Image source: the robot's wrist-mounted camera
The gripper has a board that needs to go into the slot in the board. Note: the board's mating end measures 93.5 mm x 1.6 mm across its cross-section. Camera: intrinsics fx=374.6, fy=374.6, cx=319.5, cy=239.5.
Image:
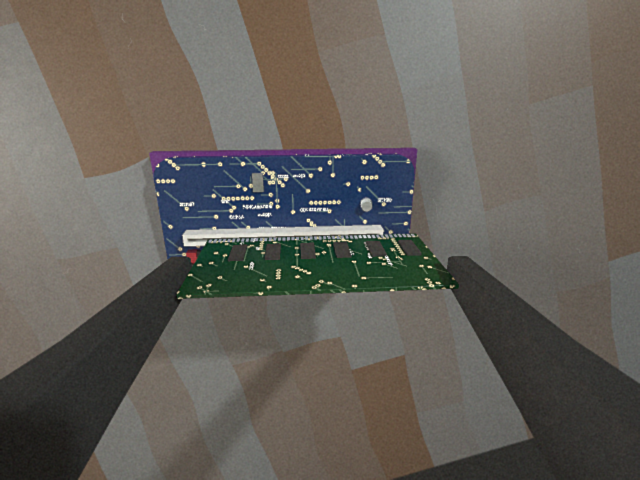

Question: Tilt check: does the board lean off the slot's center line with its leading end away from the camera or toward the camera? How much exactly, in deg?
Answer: 0.0°

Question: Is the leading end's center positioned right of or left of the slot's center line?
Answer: Right

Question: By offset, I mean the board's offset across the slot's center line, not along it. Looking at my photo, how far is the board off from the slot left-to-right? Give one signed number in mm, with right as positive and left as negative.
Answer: +13.5 mm

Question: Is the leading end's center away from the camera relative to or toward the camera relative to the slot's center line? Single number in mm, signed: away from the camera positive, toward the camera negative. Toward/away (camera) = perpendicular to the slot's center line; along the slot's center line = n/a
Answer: -5.4

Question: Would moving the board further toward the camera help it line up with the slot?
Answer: No

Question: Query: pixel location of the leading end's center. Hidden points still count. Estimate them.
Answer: (313, 237)

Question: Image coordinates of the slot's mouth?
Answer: (284, 237)

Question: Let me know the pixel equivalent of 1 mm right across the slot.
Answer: 2.0

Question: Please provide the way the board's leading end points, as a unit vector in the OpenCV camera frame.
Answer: [-0.07, -0.37, 0.93]

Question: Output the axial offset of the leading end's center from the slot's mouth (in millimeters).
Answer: 15.0 mm

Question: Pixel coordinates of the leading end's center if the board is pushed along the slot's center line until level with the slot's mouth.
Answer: (312, 226)
